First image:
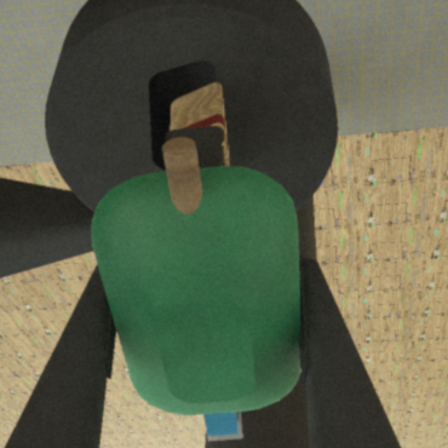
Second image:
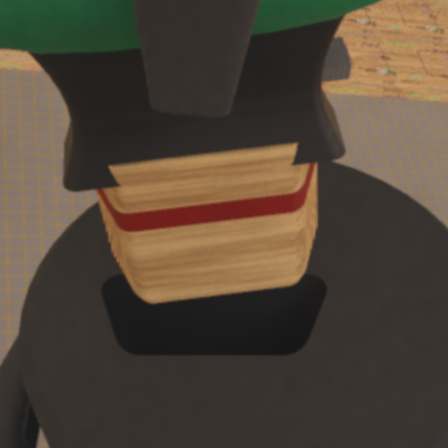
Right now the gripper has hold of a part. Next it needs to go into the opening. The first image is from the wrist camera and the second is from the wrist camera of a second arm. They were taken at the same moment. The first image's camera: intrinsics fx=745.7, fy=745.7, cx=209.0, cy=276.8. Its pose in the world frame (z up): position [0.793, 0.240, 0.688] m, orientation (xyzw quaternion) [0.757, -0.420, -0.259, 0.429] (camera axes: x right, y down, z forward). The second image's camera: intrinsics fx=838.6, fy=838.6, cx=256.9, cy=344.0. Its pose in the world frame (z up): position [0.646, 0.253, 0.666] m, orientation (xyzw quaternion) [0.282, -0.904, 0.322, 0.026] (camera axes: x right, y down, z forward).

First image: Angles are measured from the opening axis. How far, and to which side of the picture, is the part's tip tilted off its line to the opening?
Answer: 2° to the left
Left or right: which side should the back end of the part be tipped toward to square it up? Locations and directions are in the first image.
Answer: Left
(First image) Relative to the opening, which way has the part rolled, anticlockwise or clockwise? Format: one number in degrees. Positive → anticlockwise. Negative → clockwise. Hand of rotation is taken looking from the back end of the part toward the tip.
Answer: 7
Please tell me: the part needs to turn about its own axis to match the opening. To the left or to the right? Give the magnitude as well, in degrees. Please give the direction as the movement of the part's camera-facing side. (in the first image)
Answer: right, 7 degrees
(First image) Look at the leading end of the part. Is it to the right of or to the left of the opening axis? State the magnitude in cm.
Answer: right, 0.49 cm
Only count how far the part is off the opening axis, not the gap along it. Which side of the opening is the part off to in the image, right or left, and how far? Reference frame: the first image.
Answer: Right, 4.9 mm
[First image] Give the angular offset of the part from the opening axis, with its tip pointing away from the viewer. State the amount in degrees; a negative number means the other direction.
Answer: 3
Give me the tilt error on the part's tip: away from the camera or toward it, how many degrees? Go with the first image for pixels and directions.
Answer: Away from the camera, 3°
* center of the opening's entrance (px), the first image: [182, 124]
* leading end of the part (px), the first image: [202, 140]
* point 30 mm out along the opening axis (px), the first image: [175, 208]
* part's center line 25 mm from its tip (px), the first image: [203, 207]
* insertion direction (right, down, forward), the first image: [0.02, -0.73, 0.68]
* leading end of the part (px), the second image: [218, 266]
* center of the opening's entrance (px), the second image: [213, 313]
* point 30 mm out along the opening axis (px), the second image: [202, 158]
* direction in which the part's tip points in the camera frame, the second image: [0.06, 0.62, 0.78]
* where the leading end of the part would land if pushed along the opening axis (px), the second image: [219, 288]
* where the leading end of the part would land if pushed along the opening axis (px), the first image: [202, 127]
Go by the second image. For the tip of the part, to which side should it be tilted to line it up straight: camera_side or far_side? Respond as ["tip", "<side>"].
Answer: ["tip", "far_side"]
